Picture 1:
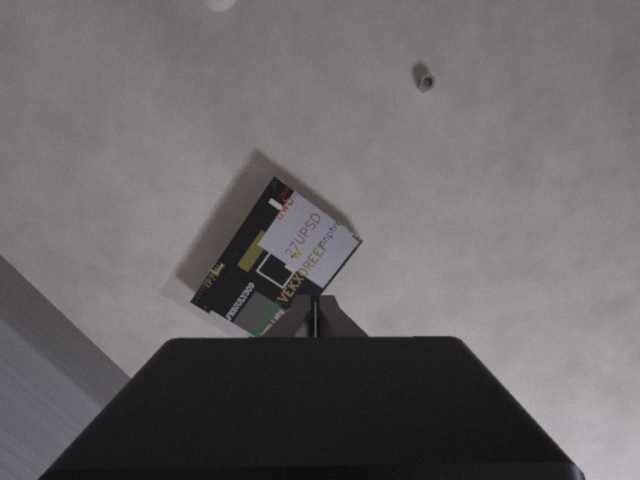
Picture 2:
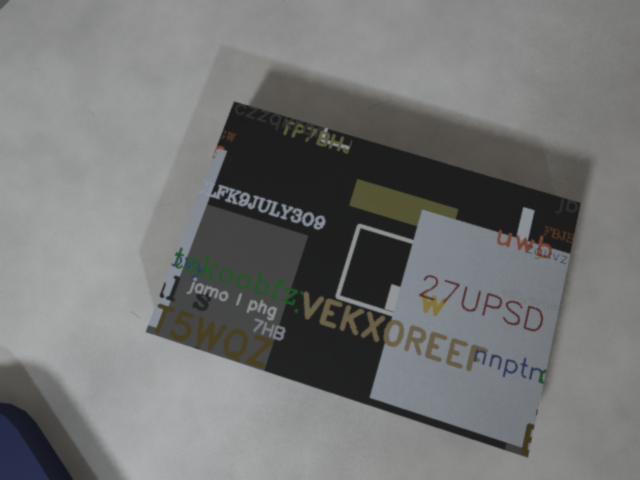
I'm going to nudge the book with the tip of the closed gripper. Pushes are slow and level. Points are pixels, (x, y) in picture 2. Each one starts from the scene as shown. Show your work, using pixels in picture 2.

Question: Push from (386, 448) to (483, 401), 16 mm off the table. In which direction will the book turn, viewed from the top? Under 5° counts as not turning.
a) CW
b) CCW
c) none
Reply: Center of mass: (367, 268)
Looking along the push, its line passes 83 mm right of the center of mass.
Pushing on the right turns it counterclockwise.
Answer: b

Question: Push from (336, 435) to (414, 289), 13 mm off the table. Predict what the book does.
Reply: Center of mass: (367, 268)
Looking along the push, its line passes 27 mm right of the center of mass.
Pushing on the right turns it counterclockwise.
Answer: It slides, and turns counterclockwise by about 25° (seen from above).

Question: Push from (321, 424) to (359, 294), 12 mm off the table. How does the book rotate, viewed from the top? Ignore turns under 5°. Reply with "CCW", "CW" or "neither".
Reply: Center of mass: (367, 268)
The line of the push goes through the center of mass.
That leaves almost no lever to turn it.
Answer: neither

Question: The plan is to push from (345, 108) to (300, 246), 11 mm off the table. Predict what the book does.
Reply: Center of mass: (367, 268)
Looking along the push, its line passes 38 mm right of the center of mass.
Pushing on the right turns it counterclockwise.
Answer: It slides, and turns counterclockwise by about 30° (seen from above).

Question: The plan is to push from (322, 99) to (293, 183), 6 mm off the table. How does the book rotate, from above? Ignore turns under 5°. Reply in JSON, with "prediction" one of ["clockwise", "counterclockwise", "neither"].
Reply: Center of mass: (367, 268)
Looking along the push, its line passes 53 mm right of the center of mass.
Pushing on the right turns it counterclockwise.
Answer: {"prediction": "counterclockwise"}
